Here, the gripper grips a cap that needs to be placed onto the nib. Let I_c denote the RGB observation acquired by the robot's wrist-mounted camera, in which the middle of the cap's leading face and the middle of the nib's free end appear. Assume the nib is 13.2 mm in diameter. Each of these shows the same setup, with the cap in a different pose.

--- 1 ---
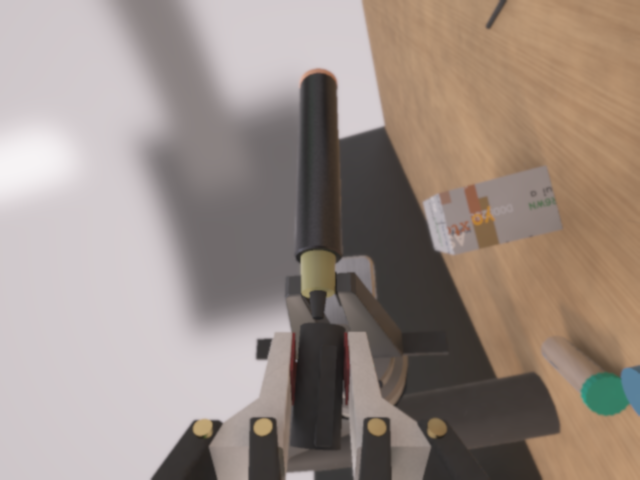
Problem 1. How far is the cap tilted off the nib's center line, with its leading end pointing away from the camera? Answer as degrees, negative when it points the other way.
-5
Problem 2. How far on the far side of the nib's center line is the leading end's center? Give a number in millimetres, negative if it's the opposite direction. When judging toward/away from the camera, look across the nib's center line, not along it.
-0.2
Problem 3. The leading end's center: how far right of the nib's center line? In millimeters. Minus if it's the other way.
1.7
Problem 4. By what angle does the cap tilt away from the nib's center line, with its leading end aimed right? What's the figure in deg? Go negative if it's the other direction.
4

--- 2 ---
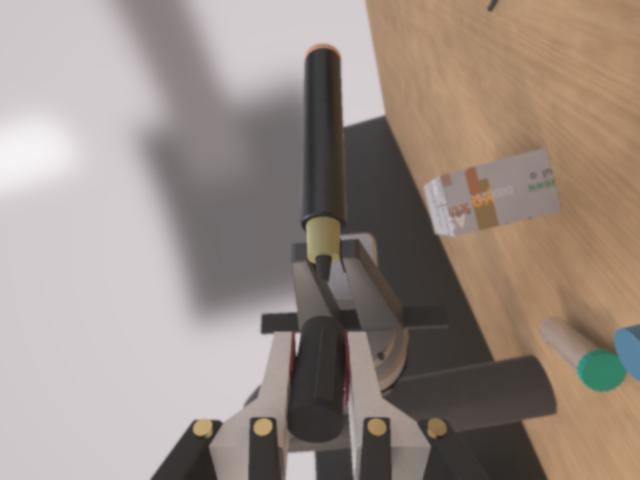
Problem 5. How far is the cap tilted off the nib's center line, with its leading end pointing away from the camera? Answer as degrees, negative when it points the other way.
35
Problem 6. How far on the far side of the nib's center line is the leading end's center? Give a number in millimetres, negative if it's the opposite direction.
5.4
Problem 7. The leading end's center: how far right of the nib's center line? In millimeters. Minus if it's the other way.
-0.2
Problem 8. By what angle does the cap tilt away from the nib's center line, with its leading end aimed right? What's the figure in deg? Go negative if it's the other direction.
4

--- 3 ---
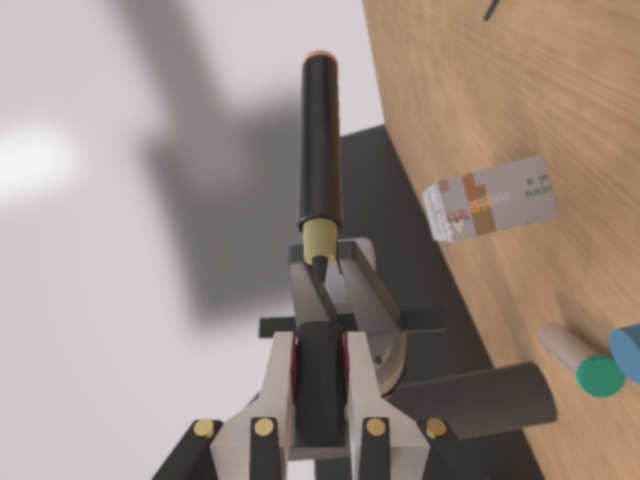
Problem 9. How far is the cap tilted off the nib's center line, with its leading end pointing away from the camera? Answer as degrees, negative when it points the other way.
0
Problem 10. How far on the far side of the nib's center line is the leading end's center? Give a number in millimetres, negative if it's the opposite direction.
0.0
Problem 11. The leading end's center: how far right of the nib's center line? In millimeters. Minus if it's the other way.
0.0
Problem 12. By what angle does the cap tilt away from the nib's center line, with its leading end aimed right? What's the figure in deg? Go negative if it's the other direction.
0

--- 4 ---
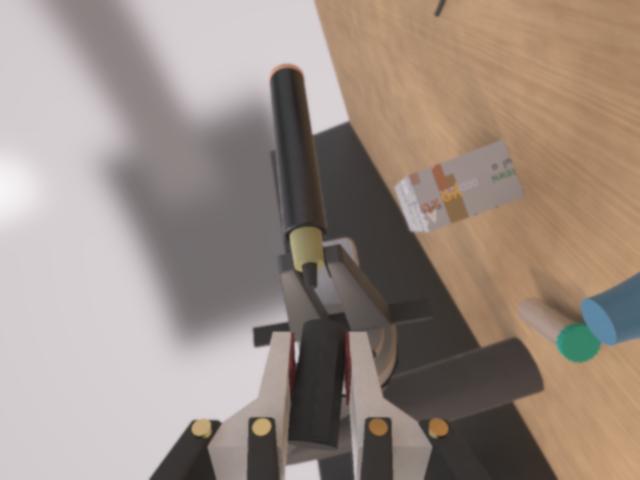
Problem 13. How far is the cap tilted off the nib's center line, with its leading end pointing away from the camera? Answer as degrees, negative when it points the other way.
6
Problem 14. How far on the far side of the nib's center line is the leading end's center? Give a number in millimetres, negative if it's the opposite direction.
-6.6
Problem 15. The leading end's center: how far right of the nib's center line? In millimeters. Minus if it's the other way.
3.0
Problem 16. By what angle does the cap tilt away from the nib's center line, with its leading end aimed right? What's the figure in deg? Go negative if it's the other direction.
14

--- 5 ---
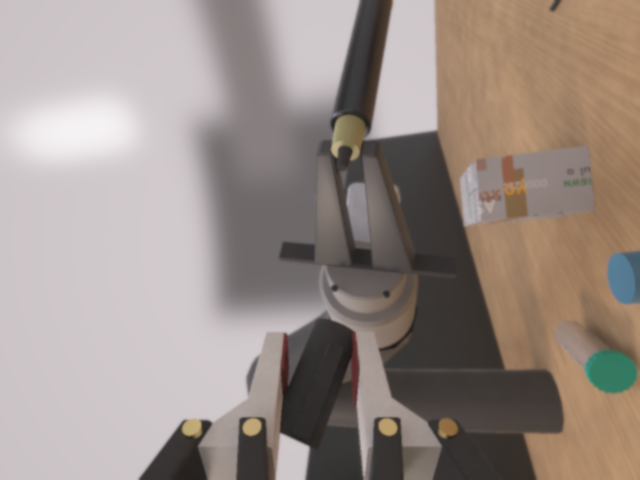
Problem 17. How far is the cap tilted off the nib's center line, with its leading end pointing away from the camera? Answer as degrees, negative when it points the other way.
0
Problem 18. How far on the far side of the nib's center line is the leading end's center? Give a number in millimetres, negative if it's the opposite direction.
7.5
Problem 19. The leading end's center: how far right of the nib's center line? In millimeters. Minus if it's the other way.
9.5
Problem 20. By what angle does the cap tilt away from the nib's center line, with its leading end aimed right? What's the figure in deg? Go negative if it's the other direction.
12

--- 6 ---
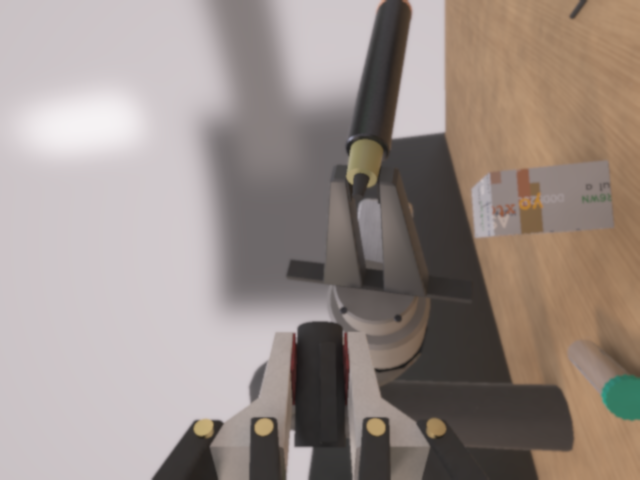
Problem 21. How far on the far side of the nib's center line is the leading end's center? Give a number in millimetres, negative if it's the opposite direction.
11.1
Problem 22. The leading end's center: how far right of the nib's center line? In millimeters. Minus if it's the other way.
-4.0
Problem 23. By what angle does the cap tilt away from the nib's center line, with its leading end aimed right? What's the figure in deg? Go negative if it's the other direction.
-12
